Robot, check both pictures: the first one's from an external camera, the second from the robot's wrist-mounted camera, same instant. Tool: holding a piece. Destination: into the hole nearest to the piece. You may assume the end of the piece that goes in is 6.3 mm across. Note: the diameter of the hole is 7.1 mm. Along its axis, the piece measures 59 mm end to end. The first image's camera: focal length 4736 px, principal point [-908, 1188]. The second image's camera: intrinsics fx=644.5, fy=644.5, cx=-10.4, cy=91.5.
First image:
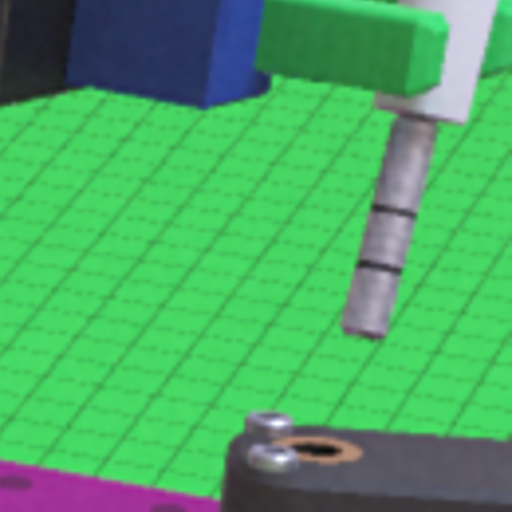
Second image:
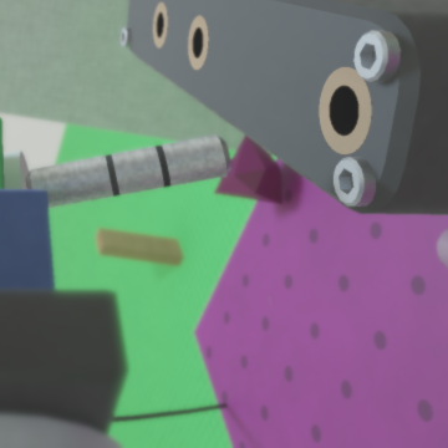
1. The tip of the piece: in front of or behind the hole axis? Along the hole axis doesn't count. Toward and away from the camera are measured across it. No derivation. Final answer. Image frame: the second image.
behind
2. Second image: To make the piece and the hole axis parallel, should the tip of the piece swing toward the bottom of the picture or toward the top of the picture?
down
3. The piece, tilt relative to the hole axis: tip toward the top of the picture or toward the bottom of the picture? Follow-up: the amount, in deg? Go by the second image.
up, 12.2°
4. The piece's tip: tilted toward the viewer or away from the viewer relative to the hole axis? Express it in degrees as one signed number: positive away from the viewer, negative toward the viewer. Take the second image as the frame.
-12.4
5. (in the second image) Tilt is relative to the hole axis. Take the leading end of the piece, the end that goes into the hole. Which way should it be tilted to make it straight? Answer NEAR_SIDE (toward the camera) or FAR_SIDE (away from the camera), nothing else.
FAR_SIDE
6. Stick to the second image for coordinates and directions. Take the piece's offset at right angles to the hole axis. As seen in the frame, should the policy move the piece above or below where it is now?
Above
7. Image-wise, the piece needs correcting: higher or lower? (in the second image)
Higher
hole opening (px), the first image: [316, 449]
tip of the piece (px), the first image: [361, 337]
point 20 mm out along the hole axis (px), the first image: [335, 304]
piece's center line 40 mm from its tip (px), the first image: [437, 40]
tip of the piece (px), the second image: [227, 154]
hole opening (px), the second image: [343, 110]
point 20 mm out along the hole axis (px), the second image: [202, 107]
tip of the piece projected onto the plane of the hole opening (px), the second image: [317, 156]
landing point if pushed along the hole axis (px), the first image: [347, 435]
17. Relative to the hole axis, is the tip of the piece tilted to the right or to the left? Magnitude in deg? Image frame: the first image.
left, 6.8°
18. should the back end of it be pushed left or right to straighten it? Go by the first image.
left
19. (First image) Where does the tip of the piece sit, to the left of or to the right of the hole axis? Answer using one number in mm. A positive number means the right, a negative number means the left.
3.9
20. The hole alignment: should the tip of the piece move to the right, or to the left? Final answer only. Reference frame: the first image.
left
